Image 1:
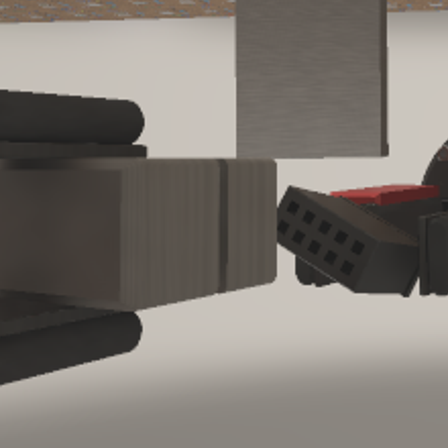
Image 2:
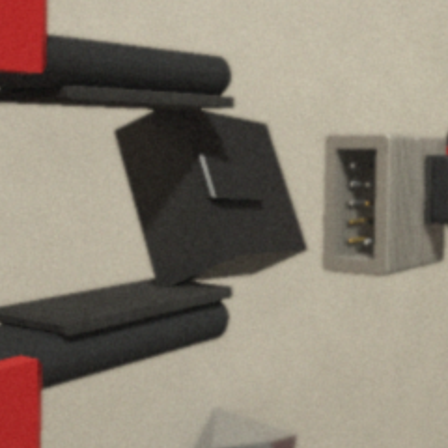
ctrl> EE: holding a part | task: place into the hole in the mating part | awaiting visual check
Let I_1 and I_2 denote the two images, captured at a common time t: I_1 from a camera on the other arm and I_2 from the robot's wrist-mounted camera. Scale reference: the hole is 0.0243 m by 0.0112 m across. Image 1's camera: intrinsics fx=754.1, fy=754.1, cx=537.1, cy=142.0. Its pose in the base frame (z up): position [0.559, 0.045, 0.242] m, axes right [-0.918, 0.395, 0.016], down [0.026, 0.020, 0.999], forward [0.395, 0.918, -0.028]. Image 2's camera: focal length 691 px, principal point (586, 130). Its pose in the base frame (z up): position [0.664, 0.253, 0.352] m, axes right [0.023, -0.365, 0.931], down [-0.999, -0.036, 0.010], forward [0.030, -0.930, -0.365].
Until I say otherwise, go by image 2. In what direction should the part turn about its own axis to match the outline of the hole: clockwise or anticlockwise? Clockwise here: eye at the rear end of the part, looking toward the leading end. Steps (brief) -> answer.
Across its leading end, its midline runs from (241, 136) to (282, 262)
Matched to the hole, that would run from (267, 130) to (255, 267)
So it's rolled about 25° anticlockwise
Final answer: Clockwise
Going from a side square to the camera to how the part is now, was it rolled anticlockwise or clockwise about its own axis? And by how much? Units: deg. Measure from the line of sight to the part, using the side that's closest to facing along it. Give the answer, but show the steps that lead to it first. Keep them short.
Across its leading end, its midline runs from (241, 136) to (282, 262)
Square to the camera, that would run from (268, 130) to (254, 267)
So it's rolled about 26° anticlockwise
Final answer: 26° anticlockwise
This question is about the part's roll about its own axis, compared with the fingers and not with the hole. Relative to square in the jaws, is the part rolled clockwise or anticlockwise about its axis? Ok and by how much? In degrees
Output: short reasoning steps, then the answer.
Across its leading end, its midline runs from (241, 136) to (282, 262)
Square in the fingers, that would run from (267, 130) to (256, 267)
So it's rolled about 24° anticlockwise
Final answer: 24° anticlockwise
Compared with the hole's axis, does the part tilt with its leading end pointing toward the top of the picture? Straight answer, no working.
No
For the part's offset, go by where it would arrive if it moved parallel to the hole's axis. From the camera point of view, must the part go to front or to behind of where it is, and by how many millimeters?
To behind, 6.2 mm
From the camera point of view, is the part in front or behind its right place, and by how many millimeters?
In front, 6.2 mm
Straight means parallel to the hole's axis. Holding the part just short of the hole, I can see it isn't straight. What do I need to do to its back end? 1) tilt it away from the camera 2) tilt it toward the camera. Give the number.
1
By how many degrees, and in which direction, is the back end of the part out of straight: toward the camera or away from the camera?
11°, toward the camera
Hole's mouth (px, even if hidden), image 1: (198, 217)
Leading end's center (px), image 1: (319, 237)
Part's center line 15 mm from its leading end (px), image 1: (360, 243)
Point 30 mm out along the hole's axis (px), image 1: (327, 206)
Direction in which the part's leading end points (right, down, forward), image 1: [-0.31, -0.20, -0.93]
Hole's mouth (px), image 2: (354, 203)
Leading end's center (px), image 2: (261, 198)
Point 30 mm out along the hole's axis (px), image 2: (242, 213)
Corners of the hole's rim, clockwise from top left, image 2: (335, 148), (376, 148), (374, 260), (333, 257)
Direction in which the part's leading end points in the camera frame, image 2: [0.19, 0.13, 0.97]
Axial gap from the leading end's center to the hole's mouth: 31.5 mm
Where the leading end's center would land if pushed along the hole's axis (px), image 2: (377, 190)
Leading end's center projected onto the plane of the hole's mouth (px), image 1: (183, 256)
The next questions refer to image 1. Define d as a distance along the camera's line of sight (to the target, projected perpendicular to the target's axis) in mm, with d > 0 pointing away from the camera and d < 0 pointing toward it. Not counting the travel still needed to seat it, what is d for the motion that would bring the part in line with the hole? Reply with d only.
-3.8
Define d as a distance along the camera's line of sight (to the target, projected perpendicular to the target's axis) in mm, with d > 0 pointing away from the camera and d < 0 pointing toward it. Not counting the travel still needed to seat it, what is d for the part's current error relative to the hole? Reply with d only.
3.8
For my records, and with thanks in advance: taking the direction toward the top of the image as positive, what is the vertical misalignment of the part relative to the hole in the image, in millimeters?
-5.5 mm
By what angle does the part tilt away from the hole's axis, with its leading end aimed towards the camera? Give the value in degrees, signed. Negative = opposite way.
6
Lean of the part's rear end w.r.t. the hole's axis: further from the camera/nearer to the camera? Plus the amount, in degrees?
6° further
